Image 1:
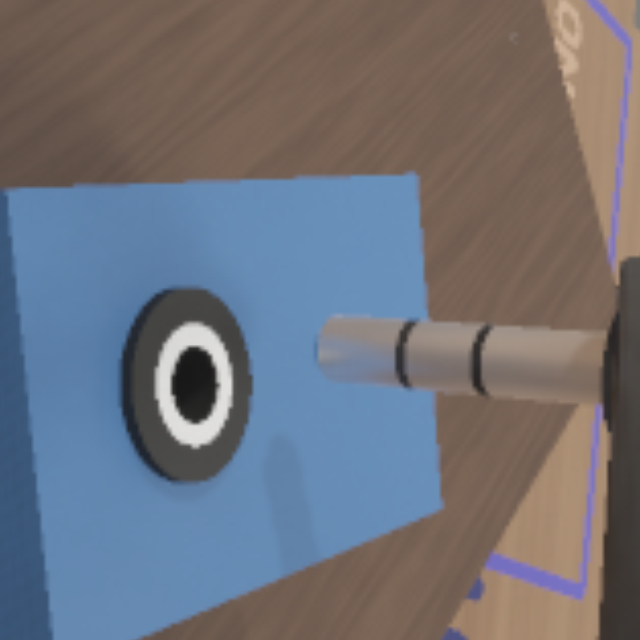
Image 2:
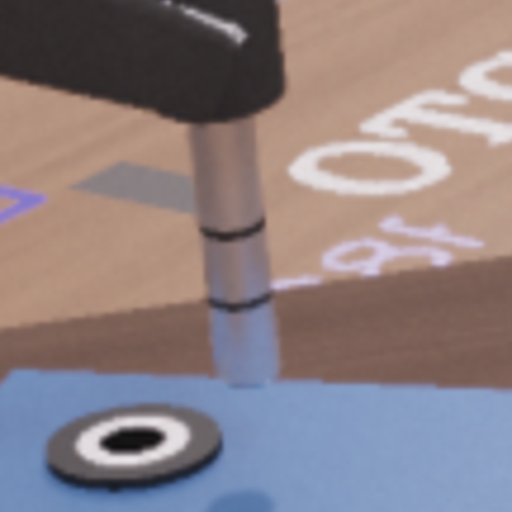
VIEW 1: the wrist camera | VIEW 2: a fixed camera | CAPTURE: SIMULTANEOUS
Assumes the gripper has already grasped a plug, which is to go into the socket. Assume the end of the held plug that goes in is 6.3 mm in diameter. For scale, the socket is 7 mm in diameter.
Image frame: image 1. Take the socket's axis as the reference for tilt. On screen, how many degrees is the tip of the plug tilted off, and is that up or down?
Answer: 5.2°, up
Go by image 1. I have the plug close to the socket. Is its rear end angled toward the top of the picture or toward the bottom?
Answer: Bottom
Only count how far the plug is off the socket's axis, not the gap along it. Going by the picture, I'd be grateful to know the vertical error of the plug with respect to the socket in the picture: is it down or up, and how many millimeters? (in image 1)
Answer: Up, 3.1 mm
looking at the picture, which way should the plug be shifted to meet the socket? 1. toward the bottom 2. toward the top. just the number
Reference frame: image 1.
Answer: 1
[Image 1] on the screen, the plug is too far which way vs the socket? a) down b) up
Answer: b
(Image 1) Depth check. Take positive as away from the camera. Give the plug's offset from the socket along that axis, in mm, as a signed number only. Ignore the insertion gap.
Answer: +11.8
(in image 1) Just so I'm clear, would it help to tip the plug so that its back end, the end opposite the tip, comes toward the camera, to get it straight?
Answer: Yes
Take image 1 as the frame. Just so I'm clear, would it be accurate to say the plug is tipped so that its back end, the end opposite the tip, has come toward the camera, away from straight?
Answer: No
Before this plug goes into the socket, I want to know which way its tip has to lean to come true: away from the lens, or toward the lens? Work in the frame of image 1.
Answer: Away from the lens
